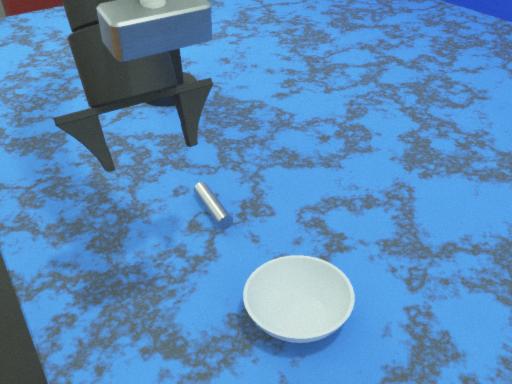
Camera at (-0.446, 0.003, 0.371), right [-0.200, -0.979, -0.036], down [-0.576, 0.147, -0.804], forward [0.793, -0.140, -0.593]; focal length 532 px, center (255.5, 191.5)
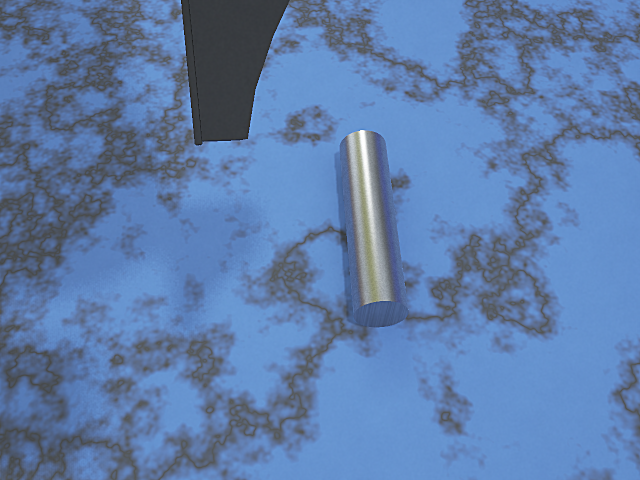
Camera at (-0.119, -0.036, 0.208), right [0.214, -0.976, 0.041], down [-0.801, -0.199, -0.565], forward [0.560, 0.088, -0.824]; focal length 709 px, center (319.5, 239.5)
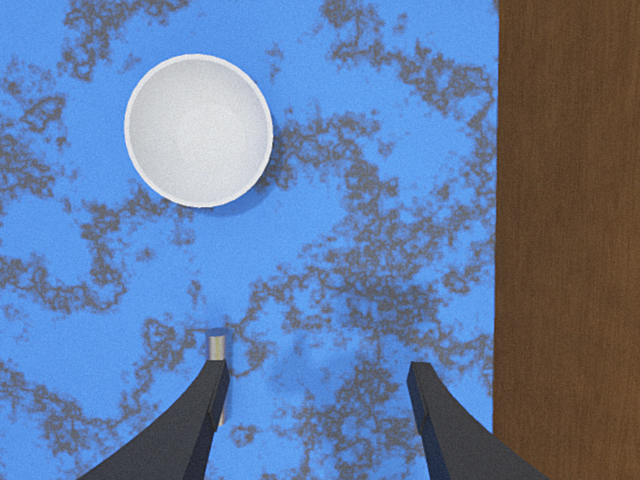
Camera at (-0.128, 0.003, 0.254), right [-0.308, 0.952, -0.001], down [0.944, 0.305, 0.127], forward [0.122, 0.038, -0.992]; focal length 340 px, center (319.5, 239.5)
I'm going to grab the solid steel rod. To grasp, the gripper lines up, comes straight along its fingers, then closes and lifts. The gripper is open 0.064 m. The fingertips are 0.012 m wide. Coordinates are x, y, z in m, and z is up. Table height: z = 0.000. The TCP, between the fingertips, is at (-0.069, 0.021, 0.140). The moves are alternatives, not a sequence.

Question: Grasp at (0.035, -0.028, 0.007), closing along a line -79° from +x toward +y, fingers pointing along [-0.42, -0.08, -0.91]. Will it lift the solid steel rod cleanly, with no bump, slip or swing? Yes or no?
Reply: Yes

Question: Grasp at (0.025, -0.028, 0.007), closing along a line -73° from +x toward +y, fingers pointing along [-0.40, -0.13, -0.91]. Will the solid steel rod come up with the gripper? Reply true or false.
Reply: true

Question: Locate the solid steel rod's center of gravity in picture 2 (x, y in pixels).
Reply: (371, 223)

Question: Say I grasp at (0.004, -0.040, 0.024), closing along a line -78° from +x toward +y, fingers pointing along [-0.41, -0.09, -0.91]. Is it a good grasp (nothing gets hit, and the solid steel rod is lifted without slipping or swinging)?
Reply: No

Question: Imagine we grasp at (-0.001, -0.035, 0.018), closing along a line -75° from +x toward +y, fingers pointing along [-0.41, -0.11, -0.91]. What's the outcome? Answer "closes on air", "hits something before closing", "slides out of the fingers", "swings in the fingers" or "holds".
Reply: slides out of the fingers

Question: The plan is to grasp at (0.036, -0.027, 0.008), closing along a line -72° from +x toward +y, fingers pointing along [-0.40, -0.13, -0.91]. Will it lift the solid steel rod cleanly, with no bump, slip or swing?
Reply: Yes

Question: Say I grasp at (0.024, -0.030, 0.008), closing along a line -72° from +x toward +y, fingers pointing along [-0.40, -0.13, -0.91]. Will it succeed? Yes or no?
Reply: Yes

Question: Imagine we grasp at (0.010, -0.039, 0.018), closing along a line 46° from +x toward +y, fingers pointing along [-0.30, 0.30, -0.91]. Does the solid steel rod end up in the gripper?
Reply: No.

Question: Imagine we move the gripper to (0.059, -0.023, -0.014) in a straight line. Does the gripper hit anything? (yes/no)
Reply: yes

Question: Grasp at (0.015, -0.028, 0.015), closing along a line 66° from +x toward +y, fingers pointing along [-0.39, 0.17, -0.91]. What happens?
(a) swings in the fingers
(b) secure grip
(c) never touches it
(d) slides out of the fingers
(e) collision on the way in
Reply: d
